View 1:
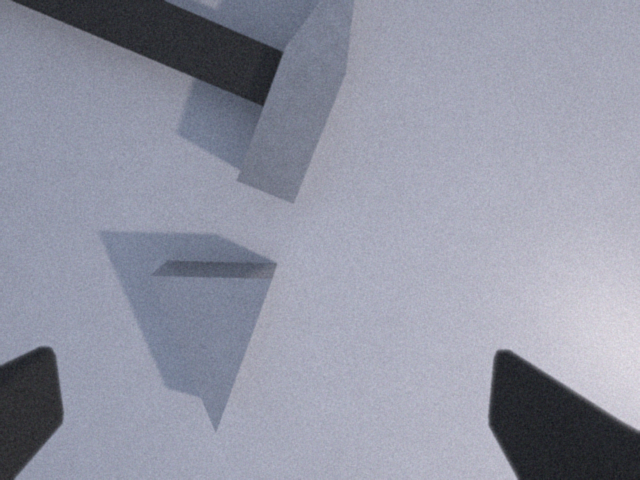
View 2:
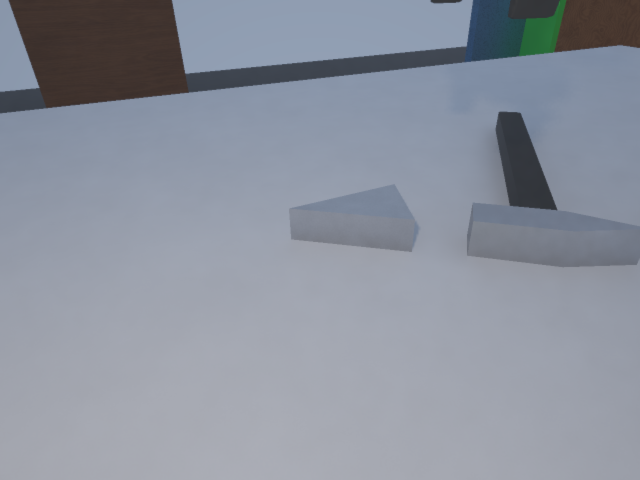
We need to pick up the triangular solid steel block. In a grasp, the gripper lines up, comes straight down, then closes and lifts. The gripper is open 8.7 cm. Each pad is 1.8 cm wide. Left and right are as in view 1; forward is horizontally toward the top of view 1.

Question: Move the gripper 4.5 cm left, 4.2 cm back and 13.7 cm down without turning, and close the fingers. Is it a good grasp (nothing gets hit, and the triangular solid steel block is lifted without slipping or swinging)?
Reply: Yes.
